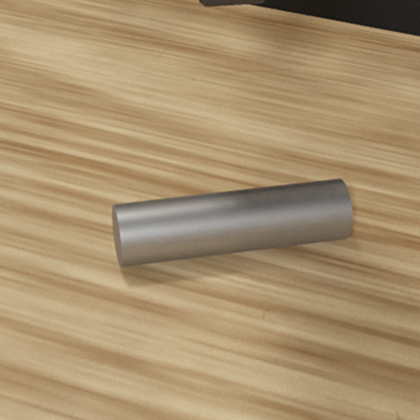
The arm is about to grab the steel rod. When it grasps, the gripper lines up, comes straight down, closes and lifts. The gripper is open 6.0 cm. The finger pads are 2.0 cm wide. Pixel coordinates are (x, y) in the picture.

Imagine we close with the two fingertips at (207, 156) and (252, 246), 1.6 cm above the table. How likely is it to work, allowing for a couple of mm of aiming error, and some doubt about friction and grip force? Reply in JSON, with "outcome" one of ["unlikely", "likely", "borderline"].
{"outcome": "borderline"}
